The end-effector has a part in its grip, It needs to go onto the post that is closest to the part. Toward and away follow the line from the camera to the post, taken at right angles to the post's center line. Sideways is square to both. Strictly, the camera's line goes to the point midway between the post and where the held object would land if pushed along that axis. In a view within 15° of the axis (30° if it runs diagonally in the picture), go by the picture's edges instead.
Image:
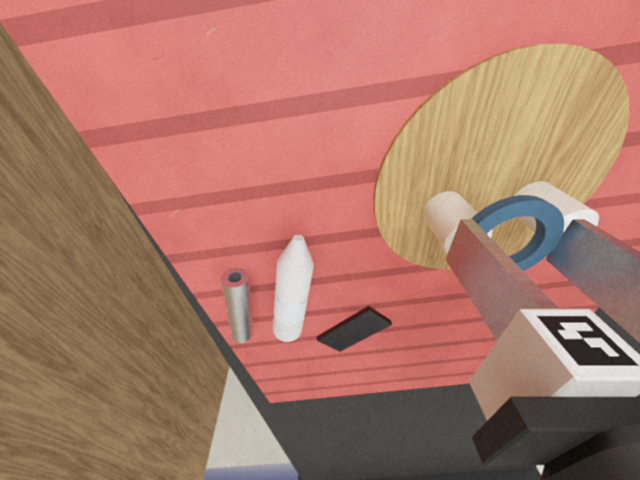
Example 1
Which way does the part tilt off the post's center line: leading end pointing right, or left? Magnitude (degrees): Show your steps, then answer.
Leading end at (503, 236)
10 mm back along its center line: (517, 249)
If it were straight, that would be at (516, 250)
The difference has a component of 1.2 px right
At about 2.62 px/mm, that's 1.2 / 2.62 = 0.5 mm
Its rear end leans asin(0.5 / 10) = 3° that way, so its leading end points left
Final answer: 3° left
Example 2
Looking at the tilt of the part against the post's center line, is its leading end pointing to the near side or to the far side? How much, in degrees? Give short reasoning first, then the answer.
If it were straight, the part would be seen about 52° from end-on
It's seen about 48° from end-on
Its rear end leans 52 - 48 = 4° to the near side, so its leading end points to the far side
Final answer: 4° to the far side
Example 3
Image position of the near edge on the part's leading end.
(480, 210)
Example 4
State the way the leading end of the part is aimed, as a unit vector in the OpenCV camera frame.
[-0.02, -0.56, 0.83]
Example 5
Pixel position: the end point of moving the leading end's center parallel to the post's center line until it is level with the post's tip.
(500, 234)
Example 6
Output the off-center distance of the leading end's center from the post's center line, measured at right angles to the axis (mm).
14.3
